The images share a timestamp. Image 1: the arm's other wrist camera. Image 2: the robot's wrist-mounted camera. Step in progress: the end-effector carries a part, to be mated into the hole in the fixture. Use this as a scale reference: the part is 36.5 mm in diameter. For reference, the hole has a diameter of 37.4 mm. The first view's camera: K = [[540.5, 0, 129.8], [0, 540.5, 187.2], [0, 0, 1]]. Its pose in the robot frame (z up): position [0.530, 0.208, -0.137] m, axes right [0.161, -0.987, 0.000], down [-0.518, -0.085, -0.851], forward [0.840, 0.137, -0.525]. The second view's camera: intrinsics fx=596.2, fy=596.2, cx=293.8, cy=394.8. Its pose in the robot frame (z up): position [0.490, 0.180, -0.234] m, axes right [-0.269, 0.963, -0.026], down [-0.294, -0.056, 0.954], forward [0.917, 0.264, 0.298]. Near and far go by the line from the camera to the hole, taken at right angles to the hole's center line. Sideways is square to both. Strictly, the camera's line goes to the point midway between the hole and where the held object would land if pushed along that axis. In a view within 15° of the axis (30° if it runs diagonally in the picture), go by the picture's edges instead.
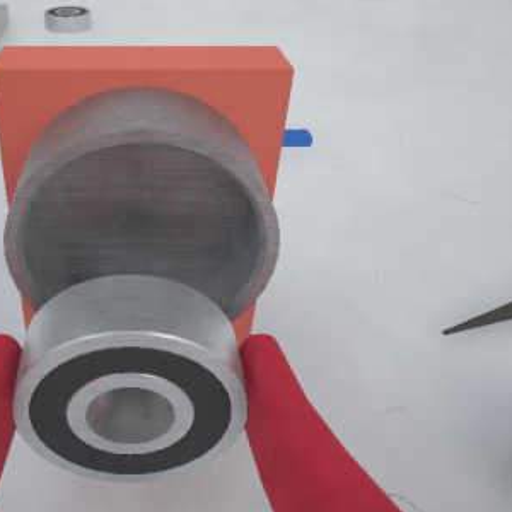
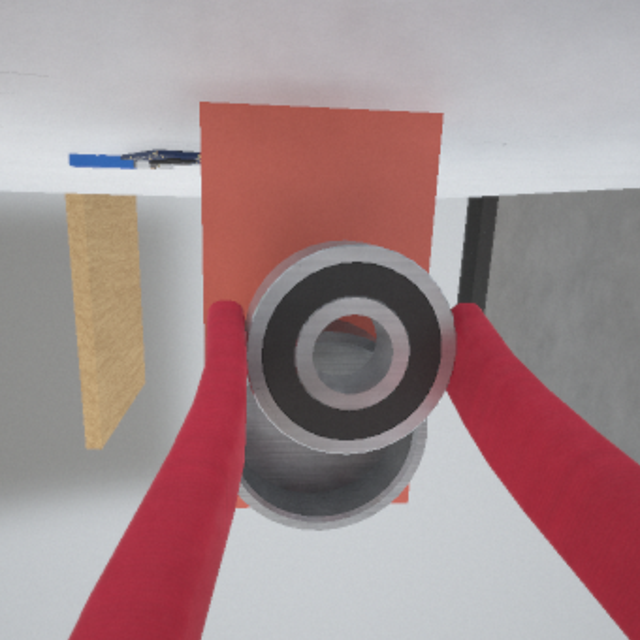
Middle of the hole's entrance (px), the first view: [141, 254]
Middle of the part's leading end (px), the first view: [130, 355]
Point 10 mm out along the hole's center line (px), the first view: [142, 299]
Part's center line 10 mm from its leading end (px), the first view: [130, 406]
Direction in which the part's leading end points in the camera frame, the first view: [0.00, -0.53, 0.85]
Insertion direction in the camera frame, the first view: [0.00, -0.53, 0.85]
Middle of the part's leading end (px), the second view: [340, 340]
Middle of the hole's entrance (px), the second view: [324, 436]
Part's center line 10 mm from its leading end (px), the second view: [350, 352]
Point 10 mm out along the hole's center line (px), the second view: [333, 455]
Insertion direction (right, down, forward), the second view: [-0.11, -0.30, 0.95]
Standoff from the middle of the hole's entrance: 2.4 mm
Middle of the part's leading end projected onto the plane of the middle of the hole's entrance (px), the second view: [337, 337]
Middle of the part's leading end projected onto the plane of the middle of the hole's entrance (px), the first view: [130, 344]
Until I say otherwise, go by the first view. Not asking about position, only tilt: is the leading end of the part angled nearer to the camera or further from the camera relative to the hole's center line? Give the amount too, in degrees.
0°
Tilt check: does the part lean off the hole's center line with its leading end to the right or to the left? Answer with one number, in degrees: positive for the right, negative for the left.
0
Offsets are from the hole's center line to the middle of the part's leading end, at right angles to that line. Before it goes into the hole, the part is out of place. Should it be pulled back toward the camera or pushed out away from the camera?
Pulled back
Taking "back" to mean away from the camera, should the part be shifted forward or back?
forward
